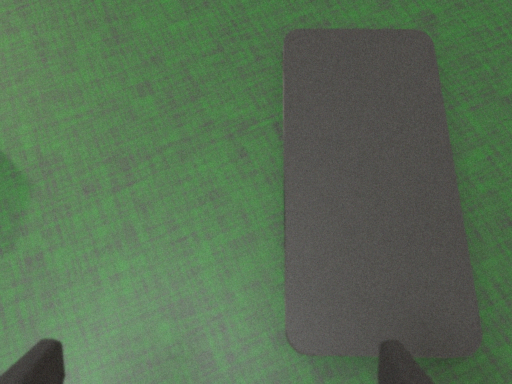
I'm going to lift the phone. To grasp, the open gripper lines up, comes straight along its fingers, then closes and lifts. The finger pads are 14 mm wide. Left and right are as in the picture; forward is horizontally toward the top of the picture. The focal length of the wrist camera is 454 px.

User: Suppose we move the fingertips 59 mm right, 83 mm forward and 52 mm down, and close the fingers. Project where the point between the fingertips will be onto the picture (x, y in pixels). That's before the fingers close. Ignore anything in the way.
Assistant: (369, 164)

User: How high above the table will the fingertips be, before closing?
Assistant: 10 mm

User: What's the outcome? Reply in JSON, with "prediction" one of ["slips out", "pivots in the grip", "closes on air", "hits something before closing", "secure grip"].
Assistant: {"prediction": "secure grip"}

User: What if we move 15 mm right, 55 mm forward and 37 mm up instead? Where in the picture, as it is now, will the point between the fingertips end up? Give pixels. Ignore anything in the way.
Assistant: (279, 105)

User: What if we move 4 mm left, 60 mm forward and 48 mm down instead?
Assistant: (224, 210)

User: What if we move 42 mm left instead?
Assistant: (60, 360)

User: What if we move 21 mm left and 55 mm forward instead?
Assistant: (158, 170)

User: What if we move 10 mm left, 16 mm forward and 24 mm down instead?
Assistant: (197, 311)
